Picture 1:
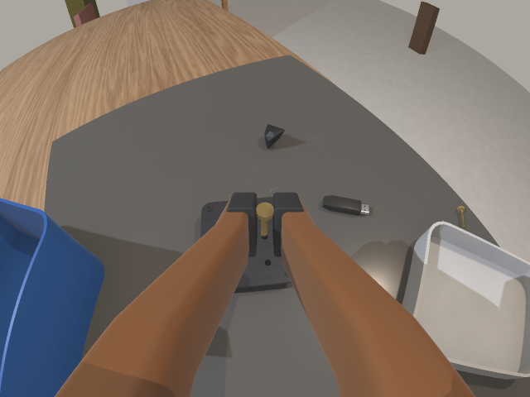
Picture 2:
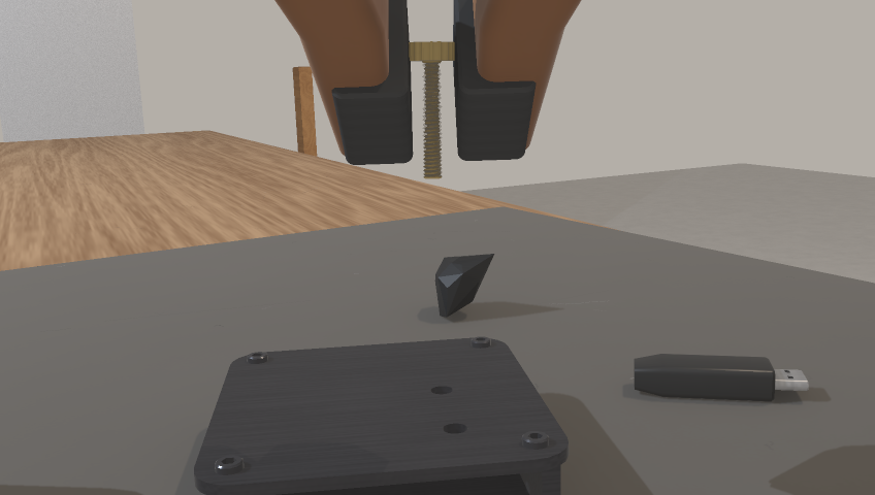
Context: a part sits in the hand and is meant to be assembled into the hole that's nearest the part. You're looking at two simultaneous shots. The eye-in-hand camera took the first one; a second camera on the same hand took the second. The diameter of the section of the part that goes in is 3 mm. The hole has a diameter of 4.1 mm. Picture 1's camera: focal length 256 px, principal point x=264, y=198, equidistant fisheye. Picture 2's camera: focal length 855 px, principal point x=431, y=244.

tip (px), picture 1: x=263, y=233
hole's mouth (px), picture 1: x=267, y=262
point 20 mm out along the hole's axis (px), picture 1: x=268, y=249
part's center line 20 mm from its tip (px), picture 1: x=265, y=210
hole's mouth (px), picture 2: x=455, y=428
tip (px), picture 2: x=432, y=178
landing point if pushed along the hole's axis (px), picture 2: x=441, y=432
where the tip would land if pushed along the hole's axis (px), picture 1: x=264, y=264
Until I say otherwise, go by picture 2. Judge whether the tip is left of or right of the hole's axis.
left
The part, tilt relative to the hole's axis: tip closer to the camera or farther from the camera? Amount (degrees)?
0 degrees
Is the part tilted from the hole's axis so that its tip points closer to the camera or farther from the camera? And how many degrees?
0 degrees
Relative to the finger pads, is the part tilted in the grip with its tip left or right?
left
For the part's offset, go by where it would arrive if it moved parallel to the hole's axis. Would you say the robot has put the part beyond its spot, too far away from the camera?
No
